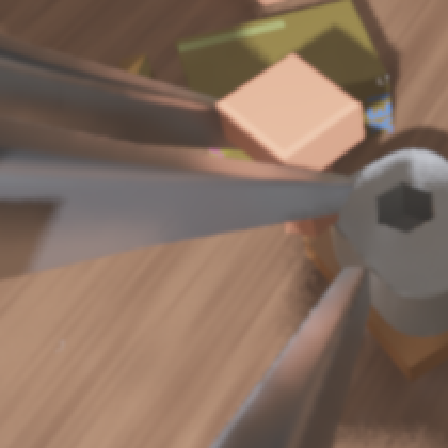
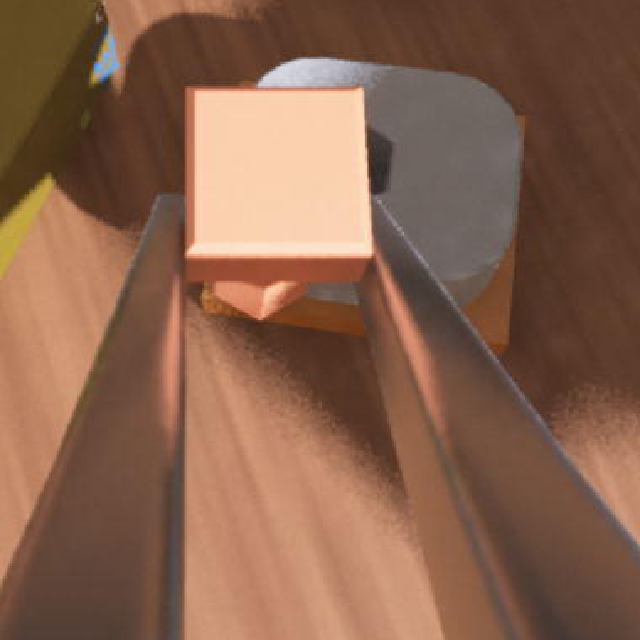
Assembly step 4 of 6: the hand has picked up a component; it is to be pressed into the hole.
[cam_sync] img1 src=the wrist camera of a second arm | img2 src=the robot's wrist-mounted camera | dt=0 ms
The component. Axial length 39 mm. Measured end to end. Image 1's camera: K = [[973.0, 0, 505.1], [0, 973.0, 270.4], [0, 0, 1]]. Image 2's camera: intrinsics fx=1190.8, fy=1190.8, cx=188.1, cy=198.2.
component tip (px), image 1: (309, 213)
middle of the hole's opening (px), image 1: (404, 206)
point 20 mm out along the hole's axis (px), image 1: (399, 149)
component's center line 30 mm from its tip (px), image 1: (293, 129)
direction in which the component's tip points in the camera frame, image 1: [-0.06, 0.53, 0.84]
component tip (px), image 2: (258, 270)
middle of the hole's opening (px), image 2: (345, 159)
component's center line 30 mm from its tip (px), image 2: (272, 193)
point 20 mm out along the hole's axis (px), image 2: (353, 97)
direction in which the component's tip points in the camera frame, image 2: [0.00, 0.36, 0.93]
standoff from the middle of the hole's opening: 2.4 mm
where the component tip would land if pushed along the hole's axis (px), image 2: (258, 276)
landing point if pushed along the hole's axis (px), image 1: (310, 219)
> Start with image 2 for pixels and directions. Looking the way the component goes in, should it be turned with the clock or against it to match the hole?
With it
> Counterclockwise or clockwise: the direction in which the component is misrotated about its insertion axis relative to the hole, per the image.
counterclockwise
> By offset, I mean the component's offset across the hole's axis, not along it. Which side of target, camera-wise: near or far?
Near.
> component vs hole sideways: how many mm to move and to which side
11.5 mm, right
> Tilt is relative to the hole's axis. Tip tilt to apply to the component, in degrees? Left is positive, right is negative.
-4°
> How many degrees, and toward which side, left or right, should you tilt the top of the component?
4 degrees, left
